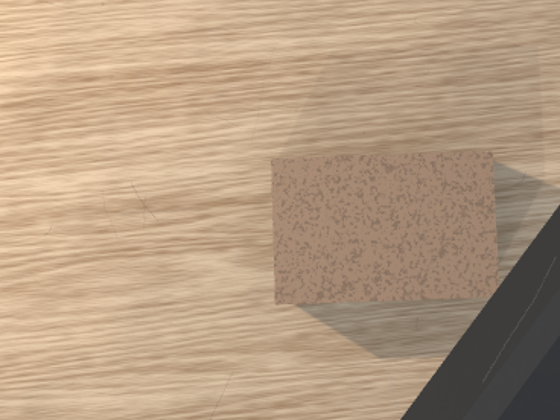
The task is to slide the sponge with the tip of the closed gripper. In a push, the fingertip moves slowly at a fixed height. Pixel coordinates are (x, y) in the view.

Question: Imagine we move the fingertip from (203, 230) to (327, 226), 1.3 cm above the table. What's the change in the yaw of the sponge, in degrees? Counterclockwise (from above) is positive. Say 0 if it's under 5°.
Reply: 0

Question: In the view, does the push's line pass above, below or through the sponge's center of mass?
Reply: Through it

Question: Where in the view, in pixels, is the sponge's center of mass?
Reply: (382, 226)
